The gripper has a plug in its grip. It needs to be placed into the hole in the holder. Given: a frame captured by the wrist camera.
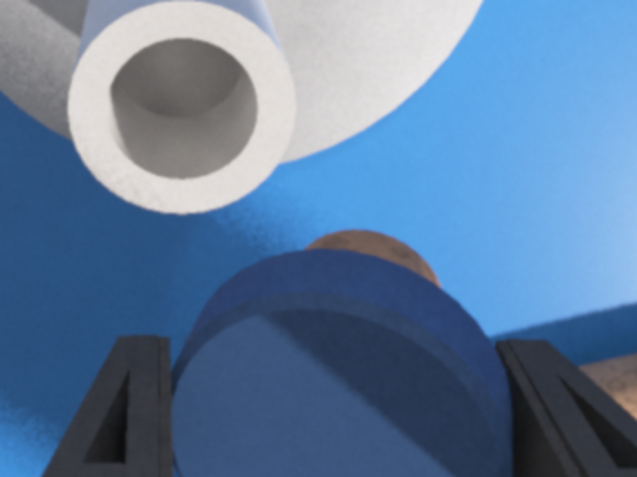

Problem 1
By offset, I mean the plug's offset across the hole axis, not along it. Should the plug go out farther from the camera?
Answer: No
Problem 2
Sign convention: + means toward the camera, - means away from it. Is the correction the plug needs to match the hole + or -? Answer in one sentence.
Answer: The correction is +.
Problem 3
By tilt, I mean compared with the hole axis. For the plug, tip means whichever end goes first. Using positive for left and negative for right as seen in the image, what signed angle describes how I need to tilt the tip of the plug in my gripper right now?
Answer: 17°
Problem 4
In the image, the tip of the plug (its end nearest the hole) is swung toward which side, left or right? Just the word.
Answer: right
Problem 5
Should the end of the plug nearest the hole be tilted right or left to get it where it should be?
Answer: left
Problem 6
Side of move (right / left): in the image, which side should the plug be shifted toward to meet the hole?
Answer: Left
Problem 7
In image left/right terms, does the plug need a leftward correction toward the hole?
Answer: Yes
